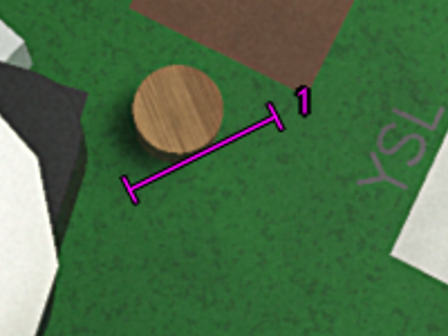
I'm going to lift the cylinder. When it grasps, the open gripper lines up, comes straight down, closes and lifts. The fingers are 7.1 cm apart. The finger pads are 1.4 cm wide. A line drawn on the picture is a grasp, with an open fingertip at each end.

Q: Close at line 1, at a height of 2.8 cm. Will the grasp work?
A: No
